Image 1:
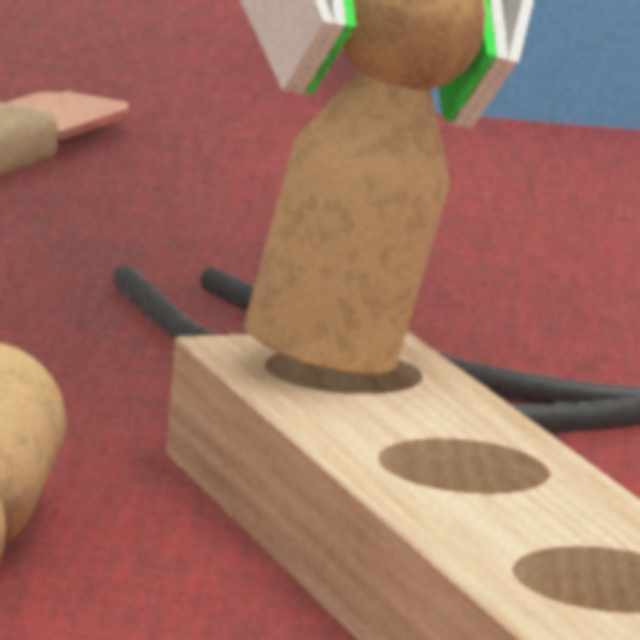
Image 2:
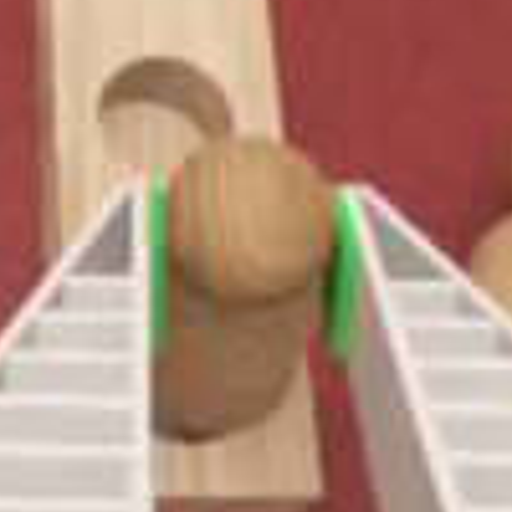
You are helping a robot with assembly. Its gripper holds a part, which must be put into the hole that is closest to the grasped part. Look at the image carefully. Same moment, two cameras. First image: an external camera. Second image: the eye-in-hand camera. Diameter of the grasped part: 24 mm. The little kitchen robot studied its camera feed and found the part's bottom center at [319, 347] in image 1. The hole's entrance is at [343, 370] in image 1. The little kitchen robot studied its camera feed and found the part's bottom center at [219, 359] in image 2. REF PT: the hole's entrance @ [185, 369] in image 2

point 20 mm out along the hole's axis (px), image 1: [356, 242]
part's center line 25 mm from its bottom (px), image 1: [364, 188]
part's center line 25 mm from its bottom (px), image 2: [230, 300]
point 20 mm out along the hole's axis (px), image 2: [216, 327]
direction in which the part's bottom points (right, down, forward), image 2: [0.01, 0.43, 0.90]
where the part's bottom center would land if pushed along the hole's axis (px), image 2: [213, 366]
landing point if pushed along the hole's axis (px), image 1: [317, 372]

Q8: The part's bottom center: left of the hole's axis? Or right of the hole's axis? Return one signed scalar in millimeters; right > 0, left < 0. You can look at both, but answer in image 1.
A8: -4

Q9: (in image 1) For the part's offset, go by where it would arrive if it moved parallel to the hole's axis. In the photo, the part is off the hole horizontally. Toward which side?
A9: The left side

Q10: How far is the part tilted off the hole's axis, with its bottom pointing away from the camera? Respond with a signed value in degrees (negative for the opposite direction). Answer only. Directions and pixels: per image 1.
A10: -3

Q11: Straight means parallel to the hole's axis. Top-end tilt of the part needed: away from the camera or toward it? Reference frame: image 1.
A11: The top end needs tilting 3° toward the camera.

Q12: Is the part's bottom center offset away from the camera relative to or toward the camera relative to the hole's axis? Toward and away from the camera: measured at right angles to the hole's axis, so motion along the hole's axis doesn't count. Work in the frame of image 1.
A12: toward

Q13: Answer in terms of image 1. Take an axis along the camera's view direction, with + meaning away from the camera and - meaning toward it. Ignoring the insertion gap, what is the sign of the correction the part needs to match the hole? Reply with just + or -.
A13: +

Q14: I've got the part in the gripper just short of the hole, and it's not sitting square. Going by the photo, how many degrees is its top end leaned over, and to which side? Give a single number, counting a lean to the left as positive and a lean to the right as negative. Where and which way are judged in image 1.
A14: -10°

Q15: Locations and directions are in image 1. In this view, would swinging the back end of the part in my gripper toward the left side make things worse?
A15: No

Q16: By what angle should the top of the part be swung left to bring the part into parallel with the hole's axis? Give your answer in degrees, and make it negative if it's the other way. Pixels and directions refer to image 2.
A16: -10

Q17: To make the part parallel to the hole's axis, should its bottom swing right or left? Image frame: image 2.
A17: left
